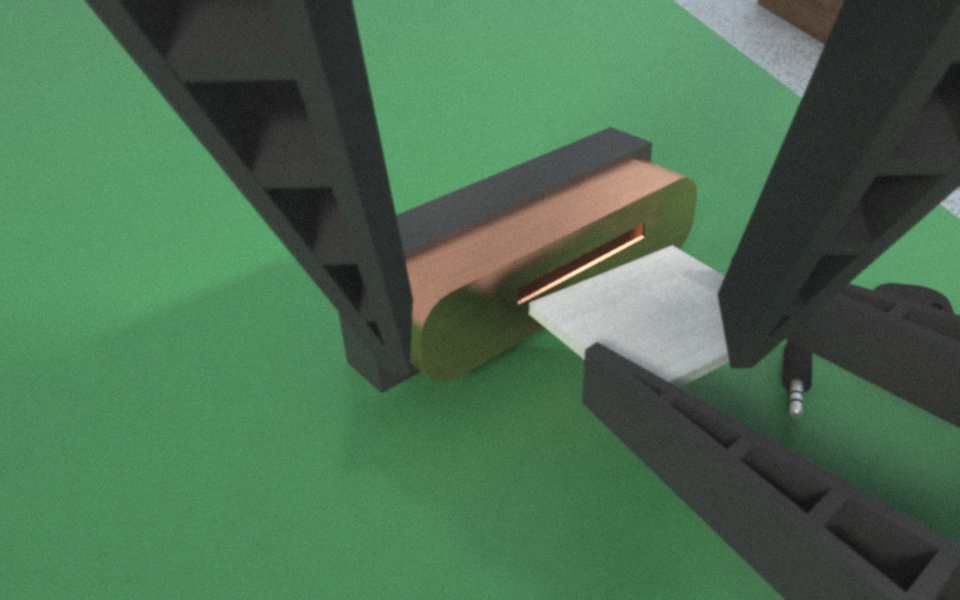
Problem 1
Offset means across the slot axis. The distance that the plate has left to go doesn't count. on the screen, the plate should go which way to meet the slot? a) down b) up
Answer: b
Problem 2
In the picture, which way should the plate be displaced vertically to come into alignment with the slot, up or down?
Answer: Up
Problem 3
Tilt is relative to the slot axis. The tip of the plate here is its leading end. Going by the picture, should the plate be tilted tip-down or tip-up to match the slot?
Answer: tip-down
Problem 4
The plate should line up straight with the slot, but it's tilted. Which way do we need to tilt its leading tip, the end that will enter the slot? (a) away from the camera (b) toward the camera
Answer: b
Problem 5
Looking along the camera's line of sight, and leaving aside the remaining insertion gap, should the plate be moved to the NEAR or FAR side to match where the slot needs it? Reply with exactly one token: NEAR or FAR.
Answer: FAR
